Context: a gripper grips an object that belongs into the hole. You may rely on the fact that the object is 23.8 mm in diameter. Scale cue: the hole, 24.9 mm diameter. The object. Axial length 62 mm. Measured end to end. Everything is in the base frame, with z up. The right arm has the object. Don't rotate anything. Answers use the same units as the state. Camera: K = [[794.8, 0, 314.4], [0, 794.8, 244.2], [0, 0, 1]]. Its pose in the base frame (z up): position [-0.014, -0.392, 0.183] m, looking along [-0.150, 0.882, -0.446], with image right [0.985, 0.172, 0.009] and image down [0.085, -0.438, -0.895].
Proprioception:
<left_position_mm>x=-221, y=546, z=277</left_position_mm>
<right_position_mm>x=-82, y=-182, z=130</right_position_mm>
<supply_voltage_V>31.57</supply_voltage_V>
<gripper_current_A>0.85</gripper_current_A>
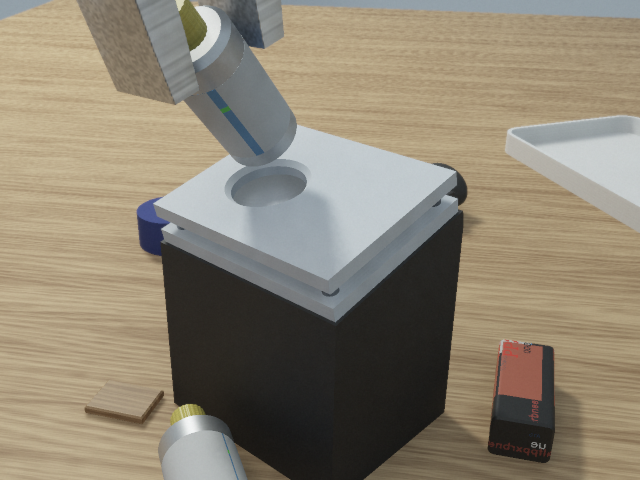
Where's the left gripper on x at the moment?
-221
